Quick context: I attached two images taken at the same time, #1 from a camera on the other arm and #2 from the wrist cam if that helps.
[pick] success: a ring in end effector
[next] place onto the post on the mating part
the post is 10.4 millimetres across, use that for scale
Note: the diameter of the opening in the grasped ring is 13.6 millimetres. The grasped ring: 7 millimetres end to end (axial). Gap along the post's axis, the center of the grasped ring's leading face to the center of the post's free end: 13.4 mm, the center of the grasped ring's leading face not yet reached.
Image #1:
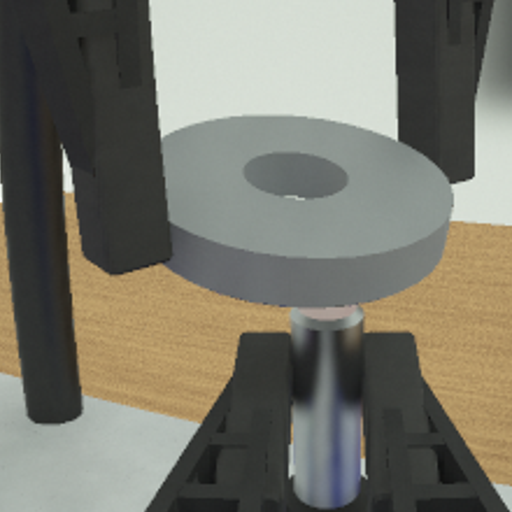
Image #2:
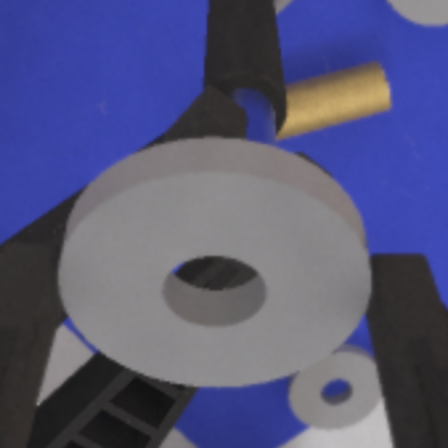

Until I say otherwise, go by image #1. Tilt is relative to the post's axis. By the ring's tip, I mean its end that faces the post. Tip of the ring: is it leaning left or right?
Left.

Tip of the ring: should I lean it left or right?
Right.

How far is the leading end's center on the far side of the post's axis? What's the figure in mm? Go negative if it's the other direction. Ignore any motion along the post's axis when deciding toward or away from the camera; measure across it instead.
-1

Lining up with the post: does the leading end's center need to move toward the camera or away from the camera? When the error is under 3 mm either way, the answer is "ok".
ok

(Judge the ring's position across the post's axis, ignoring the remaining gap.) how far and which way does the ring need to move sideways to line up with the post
5 mm right

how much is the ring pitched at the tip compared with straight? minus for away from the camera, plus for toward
-8°
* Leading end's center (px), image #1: x=291, y=220
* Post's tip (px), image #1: x=327, y=306
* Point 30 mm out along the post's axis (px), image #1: x=327, y=93
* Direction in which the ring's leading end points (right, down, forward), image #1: [-0.11, 0.85, 0.51]
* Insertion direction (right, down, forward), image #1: [0.00, 0.92, 0.39]
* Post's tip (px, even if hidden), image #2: x=247, y=213
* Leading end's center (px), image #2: x=215, y=256
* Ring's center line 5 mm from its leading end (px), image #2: x=214, y=283
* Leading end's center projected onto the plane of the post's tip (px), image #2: x=216, y=203
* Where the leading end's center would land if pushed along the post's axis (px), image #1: x=293, y=310

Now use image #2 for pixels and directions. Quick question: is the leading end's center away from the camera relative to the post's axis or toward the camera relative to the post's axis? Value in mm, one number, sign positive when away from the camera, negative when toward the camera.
-2

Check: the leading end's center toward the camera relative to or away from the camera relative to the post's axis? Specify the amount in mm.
Toward, 2 mm
